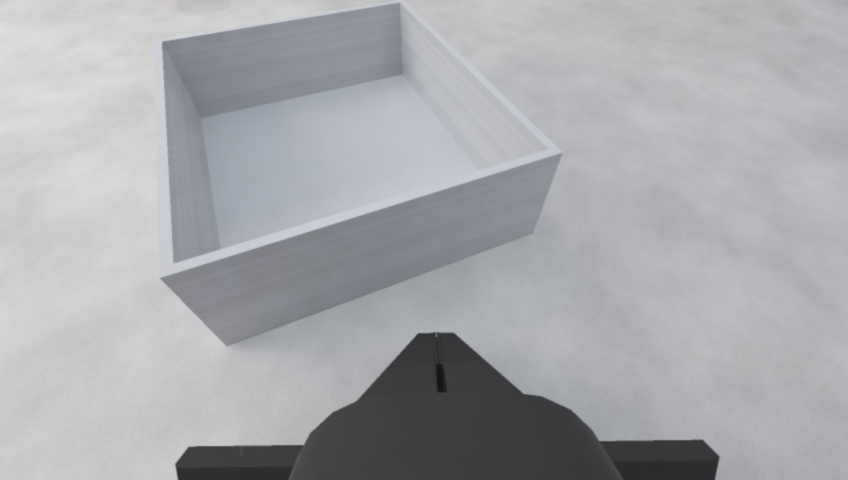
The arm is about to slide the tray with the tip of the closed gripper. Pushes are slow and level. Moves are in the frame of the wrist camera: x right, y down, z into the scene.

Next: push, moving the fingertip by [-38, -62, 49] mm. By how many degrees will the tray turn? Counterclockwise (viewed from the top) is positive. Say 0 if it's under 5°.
0

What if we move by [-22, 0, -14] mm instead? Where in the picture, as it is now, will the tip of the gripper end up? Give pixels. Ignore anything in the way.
[375, 363]

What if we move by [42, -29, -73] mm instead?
[664, 311]

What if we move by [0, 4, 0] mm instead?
[435, 360]

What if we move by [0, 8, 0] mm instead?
[435, 371]

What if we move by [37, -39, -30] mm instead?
[558, 252]

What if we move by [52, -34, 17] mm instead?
[555, 259]
